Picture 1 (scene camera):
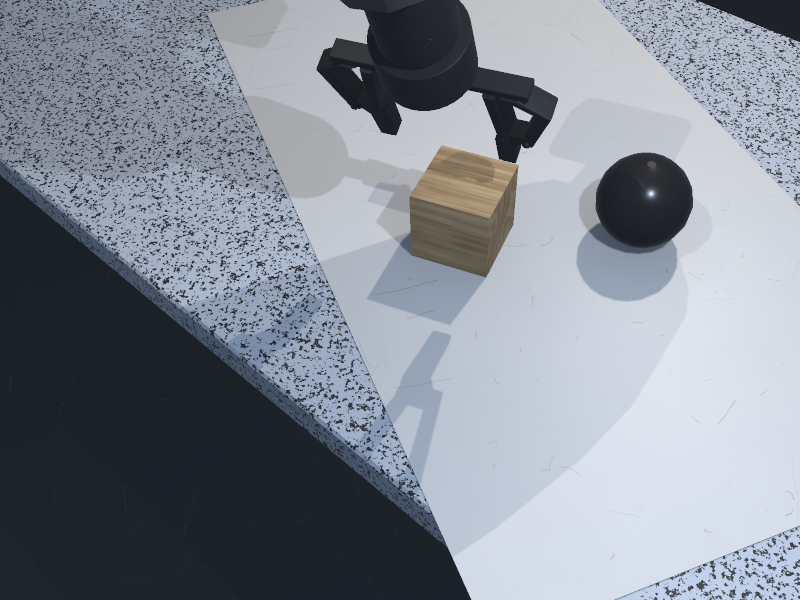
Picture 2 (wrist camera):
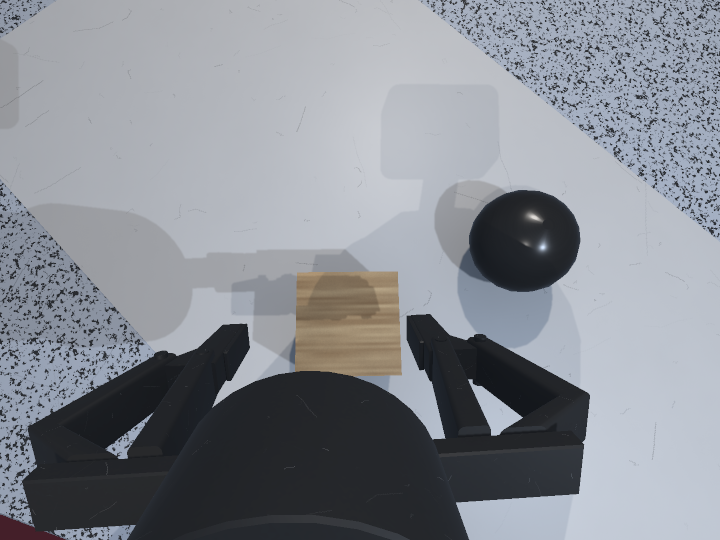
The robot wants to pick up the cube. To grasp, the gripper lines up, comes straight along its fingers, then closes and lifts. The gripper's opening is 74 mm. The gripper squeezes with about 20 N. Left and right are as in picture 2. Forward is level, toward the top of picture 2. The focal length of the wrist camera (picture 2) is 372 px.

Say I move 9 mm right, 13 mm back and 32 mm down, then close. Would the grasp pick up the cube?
No.

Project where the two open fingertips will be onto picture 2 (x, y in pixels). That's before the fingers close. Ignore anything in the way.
[280, 362] and [415, 354]

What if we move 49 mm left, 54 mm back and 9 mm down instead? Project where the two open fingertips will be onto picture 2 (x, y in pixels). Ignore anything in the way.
[137, 456] and [300, 446]

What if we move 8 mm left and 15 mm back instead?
[229, 368] and [390, 360]

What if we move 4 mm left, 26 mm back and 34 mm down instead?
[254, 387] and [390, 379]

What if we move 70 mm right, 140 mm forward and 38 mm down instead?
[386, 120] and [497, 116]
